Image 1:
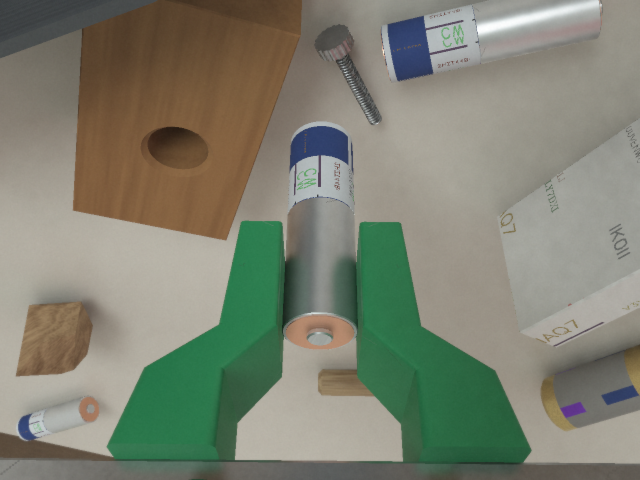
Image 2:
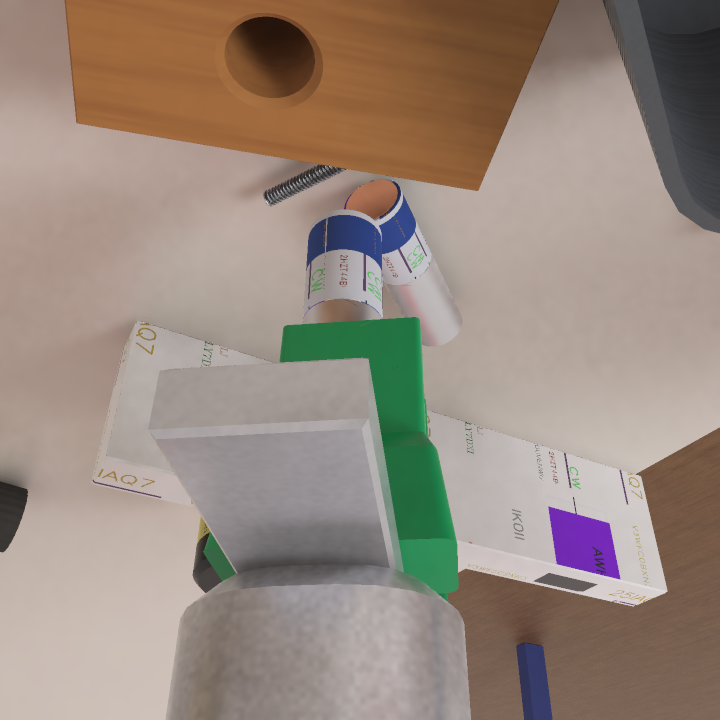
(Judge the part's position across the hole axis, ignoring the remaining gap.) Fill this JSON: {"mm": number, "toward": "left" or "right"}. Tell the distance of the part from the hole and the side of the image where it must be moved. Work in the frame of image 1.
{"mm": 33.8, "toward": "left"}
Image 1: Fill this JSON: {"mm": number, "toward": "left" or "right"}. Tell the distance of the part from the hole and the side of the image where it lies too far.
{"mm": 33.8, "toward": "right"}
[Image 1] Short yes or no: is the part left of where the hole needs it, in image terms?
No
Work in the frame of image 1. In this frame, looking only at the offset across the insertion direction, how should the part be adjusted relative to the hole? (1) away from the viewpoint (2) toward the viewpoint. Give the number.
1
